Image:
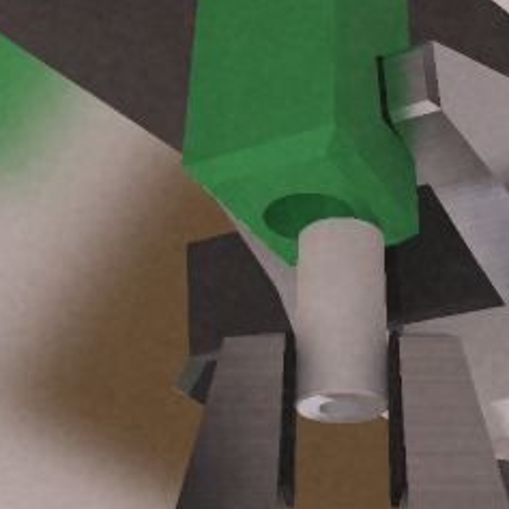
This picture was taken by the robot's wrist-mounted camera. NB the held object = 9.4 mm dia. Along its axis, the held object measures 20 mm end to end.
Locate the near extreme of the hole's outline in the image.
(308, 192)
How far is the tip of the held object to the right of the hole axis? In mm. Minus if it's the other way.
3.5
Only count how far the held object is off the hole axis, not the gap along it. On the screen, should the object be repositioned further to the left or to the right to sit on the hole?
It should be repositioned further to the left.
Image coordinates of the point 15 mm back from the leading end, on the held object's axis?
(341, 366)
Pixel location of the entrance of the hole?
(309, 217)
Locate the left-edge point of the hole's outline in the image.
(263, 217)
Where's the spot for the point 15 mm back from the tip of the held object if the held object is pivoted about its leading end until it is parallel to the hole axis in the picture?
(341, 366)
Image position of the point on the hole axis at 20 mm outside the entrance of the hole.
(306, 389)
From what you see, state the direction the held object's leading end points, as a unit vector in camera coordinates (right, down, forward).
[0.01, -0.86, 0.50]
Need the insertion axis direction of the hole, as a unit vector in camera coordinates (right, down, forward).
[0.01, -0.87, 0.50]
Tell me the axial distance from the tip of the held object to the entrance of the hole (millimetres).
2.0 mm
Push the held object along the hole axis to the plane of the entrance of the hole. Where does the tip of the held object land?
(341, 224)
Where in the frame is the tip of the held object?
(341, 239)
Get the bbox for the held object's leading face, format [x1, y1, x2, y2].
[298, 217, 383, 260]
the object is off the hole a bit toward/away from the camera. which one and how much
away, 1.4 mm
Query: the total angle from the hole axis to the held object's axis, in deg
0 degrees
